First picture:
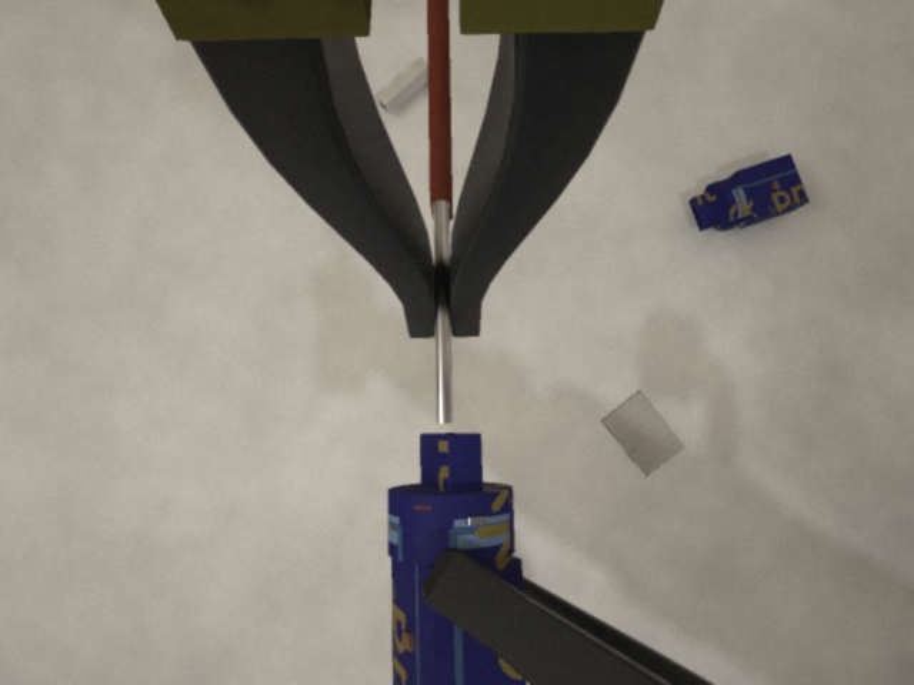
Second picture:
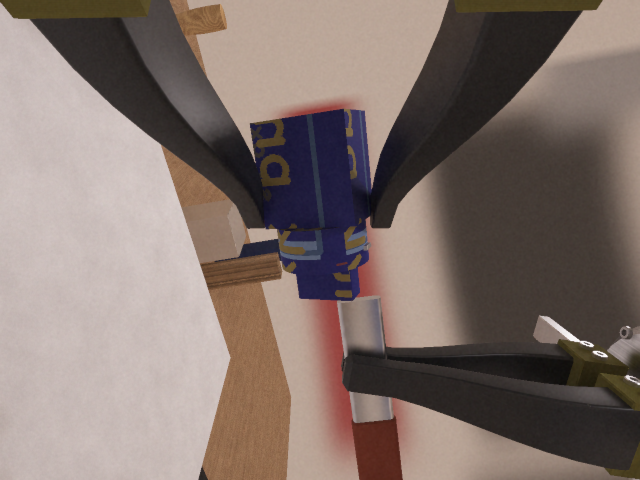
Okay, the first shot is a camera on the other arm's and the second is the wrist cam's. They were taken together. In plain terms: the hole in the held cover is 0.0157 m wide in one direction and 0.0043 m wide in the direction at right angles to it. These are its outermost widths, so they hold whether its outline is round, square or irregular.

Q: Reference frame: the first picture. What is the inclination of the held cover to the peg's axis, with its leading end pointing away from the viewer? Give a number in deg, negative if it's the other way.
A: 1
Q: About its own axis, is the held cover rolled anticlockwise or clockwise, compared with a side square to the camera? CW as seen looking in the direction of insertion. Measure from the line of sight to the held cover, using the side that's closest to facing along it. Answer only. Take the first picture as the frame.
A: clockwise
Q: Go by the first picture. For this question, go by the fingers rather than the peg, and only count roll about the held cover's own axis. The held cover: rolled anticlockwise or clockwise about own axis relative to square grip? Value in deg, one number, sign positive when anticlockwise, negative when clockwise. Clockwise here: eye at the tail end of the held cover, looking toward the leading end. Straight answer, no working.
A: -22
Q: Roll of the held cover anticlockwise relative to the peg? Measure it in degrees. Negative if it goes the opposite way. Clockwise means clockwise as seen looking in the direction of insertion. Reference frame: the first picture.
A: -22
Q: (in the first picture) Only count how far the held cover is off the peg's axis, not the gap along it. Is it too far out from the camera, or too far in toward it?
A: Too far out from the camera, 9.5 mm.
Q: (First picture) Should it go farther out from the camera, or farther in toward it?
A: Farther in toward the camera, 9.5 mm.
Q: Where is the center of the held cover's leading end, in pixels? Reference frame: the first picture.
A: (448, 433)
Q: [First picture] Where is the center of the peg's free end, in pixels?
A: (445, 422)
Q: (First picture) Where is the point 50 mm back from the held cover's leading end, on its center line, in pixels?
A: (454, 667)
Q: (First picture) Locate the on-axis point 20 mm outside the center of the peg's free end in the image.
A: (446, 519)
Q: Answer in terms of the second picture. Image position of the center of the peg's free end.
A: (358, 299)
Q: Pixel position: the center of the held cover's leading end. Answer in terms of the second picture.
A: (329, 295)
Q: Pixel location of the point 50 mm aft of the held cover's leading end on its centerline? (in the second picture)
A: (311, 144)
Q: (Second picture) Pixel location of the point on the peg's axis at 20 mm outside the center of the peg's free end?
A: (351, 242)
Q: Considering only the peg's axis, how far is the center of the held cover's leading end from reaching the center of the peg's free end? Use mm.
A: 2.7 mm
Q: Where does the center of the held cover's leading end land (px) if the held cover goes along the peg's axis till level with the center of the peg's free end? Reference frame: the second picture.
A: (330, 303)
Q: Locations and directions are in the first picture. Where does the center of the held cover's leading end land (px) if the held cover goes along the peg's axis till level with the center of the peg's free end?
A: (448, 421)
